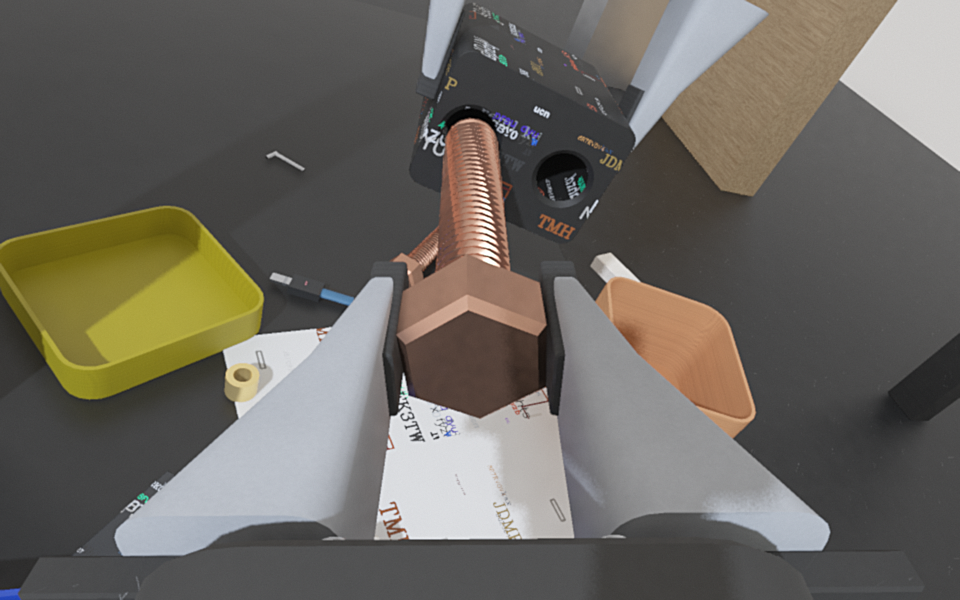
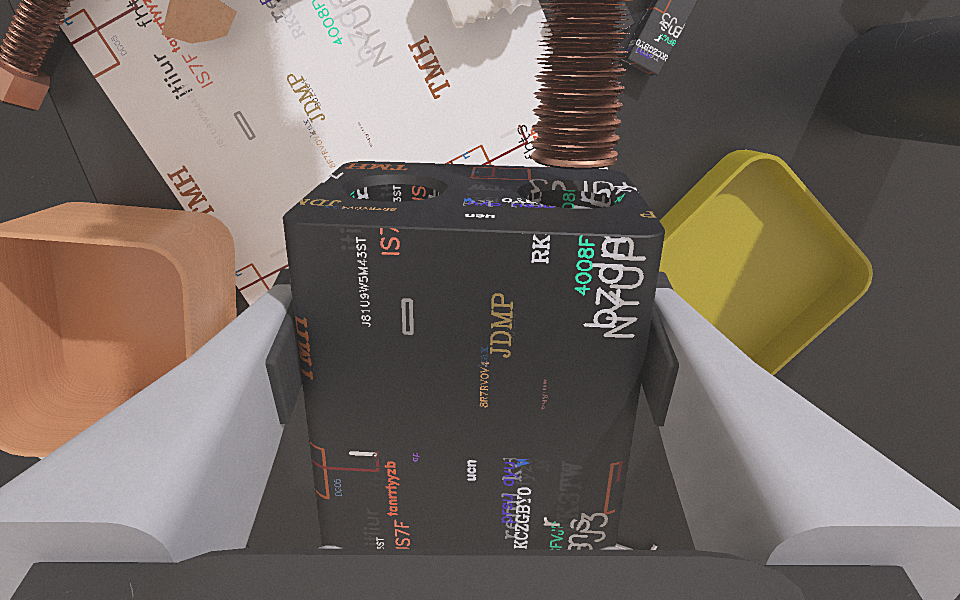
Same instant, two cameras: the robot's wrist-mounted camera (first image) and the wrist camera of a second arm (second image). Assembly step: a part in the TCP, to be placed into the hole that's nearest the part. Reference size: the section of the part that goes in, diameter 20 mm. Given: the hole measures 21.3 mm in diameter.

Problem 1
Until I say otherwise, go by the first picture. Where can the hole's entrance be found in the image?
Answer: [470, 136]
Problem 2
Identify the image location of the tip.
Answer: [471, 143]
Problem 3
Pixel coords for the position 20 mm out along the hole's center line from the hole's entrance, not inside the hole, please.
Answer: [470, 157]
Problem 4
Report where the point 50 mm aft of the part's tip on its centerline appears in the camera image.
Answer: [472, 206]
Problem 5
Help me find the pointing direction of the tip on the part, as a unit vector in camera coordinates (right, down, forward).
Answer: [-0.02, -0.60, 0.80]
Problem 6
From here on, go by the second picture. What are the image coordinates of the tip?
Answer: [573, 160]
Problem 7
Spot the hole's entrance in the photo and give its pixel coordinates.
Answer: [571, 193]
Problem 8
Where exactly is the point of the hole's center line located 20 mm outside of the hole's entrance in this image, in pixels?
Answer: [579, 103]
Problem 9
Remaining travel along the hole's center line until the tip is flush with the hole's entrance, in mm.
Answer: 7.6 mm
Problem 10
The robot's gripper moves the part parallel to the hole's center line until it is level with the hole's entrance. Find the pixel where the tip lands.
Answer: [570, 193]
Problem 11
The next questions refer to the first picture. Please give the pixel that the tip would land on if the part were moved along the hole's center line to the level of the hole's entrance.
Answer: [471, 136]
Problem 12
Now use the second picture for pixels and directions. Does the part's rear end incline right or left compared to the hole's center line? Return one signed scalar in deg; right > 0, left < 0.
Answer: 0
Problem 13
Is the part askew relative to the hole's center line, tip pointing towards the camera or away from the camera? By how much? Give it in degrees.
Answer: 0°
